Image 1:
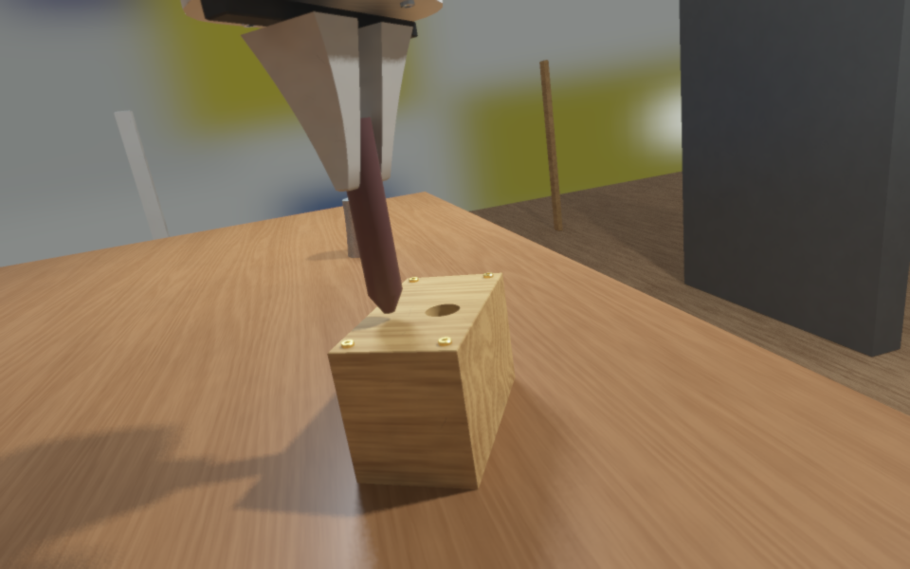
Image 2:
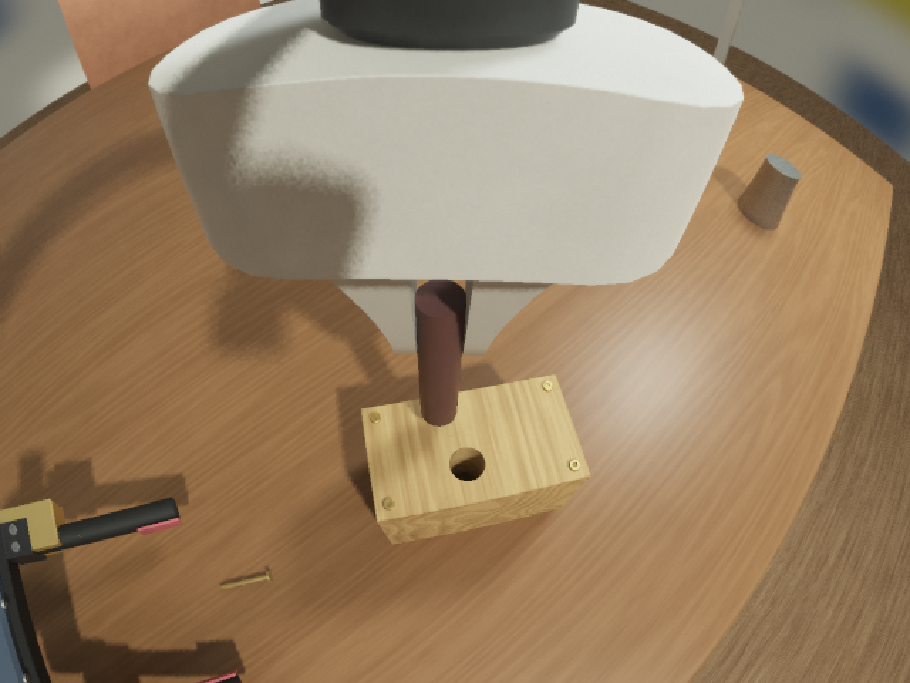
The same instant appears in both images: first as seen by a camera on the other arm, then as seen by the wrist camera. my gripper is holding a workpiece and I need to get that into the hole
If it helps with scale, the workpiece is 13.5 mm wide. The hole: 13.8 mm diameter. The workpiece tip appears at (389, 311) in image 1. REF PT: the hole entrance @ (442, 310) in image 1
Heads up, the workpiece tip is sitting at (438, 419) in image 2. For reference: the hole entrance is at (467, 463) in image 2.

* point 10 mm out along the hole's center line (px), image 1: (438, 285)
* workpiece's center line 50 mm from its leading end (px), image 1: (363, 182)
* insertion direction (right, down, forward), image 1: [0.14, 0.94, 0.30]
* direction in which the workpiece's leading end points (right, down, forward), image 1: [0.15, 0.95, 0.27]
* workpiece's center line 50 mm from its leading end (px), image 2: (439, 346)
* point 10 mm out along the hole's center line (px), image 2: (468, 454)
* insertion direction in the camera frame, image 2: [-0.03, 0.54, 0.84]
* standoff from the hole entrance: 0.003 m
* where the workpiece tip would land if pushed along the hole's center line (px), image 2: (438, 422)
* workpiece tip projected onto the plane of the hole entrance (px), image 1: (390, 318)
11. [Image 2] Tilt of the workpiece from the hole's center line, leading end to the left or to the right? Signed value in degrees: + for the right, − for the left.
-1
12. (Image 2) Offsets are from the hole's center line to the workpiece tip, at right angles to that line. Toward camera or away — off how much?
17 mm away from the camera.
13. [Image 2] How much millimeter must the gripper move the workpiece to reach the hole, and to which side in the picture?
12 mm to the right
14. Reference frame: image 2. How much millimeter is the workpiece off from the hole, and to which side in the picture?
12 mm to the left
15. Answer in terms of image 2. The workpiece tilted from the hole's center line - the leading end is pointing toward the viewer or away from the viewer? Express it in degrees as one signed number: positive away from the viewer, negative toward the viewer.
-1
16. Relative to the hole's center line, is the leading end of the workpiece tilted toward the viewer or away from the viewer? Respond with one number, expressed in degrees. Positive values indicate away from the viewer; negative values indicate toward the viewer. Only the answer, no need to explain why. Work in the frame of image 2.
-1
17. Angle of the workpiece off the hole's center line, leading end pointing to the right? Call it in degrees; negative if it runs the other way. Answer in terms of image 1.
+1
